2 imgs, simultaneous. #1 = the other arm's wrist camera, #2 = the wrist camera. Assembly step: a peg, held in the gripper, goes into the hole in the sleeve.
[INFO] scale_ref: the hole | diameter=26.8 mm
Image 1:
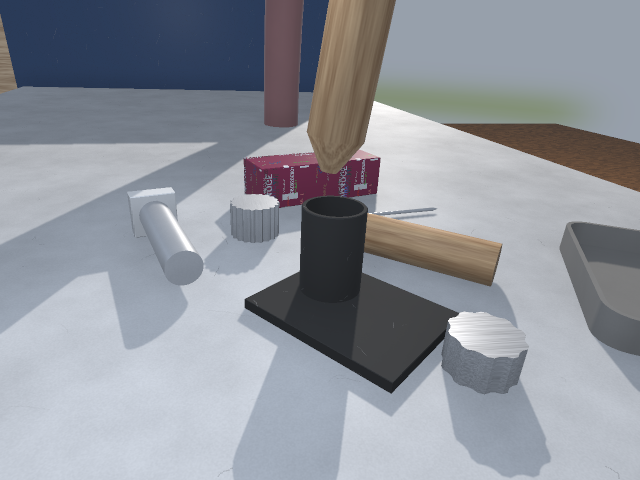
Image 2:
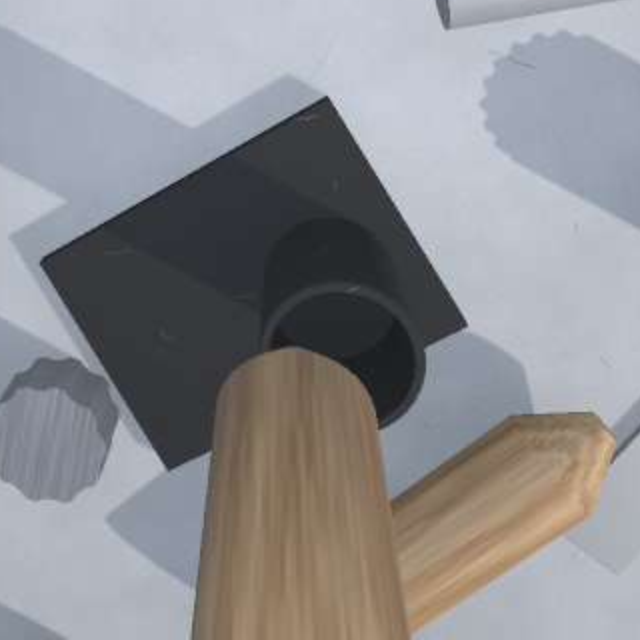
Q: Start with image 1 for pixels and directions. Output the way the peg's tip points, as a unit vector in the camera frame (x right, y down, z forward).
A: [-0.18, 0.91, 0.36]
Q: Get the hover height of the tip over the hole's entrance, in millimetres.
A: 19.2 mm
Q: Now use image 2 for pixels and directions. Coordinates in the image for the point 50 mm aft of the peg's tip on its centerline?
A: (299, 612)
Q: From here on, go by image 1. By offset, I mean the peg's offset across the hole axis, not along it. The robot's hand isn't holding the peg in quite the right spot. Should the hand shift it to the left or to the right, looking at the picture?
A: It should shift it to the right.
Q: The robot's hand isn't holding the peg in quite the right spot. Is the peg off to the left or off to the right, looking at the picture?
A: It's off to the left.
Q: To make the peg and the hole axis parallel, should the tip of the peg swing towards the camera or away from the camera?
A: Away
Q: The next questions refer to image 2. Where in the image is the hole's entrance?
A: (340, 360)
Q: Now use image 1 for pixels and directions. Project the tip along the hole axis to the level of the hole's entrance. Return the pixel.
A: (326, 214)
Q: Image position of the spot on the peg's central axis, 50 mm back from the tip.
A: (354, 42)
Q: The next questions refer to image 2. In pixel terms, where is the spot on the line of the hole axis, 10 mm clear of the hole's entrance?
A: (344, 385)
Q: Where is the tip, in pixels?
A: (293, 365)
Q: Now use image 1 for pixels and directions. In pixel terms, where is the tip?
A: (328, 171)
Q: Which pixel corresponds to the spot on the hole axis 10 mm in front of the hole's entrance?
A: (336, 185)
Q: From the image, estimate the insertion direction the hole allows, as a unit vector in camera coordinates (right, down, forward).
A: [-0.05, 0.91, 0.42]
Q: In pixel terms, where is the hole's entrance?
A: (334, 206)
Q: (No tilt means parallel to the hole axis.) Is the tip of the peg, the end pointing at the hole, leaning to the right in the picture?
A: No
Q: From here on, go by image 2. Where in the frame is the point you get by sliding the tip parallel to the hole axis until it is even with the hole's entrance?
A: (292, 320)
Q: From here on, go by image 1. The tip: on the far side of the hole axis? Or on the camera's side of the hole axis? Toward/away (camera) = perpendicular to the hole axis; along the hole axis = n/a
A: Camera's side
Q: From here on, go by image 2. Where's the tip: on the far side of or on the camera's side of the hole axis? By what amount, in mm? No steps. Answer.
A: Camera's side, 8.0 mm
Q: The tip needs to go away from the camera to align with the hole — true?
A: Yes
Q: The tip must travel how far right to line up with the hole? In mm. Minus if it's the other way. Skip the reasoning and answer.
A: 8.2
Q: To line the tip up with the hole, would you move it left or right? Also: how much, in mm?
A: Right, 8.2 mm
